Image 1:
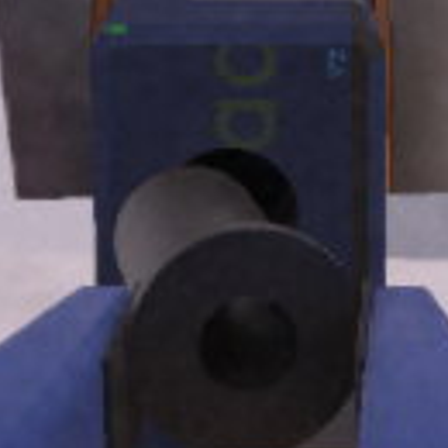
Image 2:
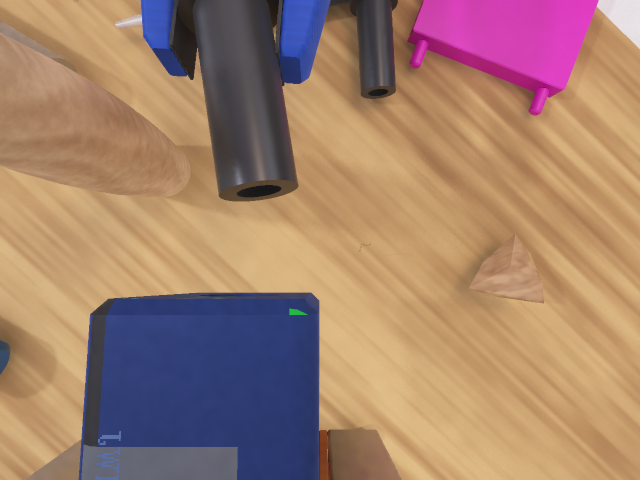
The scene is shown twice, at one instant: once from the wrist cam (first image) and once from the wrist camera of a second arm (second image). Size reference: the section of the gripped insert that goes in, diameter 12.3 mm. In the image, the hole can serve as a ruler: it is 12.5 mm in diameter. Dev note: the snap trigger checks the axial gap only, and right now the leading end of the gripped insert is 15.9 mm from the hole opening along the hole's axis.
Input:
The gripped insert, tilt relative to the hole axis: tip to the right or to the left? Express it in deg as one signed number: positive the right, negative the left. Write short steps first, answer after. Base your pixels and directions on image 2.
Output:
Tip at [259, 191]
30 mm back along its center line: [231, 11]
If it were straight, that would be at [262, 12]
The difference has a component of 31.1 px to the left
At about 6.3 px/mm, that's 31.1 / 6.3 = 4.9 mm
Its rear end leans asin(4.9 / 30) = 9° that way, so its tip points to the right
=> 9
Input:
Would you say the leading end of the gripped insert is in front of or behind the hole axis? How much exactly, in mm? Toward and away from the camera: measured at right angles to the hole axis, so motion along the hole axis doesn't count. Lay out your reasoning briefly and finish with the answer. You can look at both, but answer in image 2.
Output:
Image 2: tip at [259, 191], hole at [240, 295]
Image 1: tip at [189, 238], hole at [229, 215]
Let g be the gap along the axis, d the offset away from image 2's camera, and s the offset to the right in image 2
s ≈ 2.6 mm
In image 2 it looks 15.8 mm out along the axis: 1.0 g + 0.03 d = 15.8
In image 1 it looks 2.2 mm out along the axis: 0.25 g + 0.93 d + 0.26 s = 2.2
Solving: g = 15.9 mm, d = -2.6 mm
=> In front, 2.6 mm
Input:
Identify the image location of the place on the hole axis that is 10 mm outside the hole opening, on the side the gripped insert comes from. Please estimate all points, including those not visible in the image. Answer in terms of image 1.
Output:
[227, 243]
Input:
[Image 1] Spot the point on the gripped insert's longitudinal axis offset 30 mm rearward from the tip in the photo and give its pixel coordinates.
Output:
[244, 337]
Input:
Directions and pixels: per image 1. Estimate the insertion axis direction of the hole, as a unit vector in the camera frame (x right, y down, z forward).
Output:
[-0.11, -0.20, 0.97]
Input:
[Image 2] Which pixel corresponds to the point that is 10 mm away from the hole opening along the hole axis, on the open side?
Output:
[241, 231]
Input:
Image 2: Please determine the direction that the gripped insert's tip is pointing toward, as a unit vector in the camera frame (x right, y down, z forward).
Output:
[0.16, 0.98, -0.09]
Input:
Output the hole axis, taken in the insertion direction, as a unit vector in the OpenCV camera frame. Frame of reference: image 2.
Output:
[0.00, 0.99, -0.12]
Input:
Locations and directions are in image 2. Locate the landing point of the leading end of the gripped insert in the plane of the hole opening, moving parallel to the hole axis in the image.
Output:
[257, 295]
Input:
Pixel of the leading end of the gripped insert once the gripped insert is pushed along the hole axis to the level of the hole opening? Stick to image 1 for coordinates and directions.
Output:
[195, 193]
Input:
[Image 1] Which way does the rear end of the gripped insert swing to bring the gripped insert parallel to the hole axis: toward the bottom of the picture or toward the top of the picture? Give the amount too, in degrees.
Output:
Down, 1 deg
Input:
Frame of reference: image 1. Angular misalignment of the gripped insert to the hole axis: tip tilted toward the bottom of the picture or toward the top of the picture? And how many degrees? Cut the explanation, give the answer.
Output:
Down, 1 deg
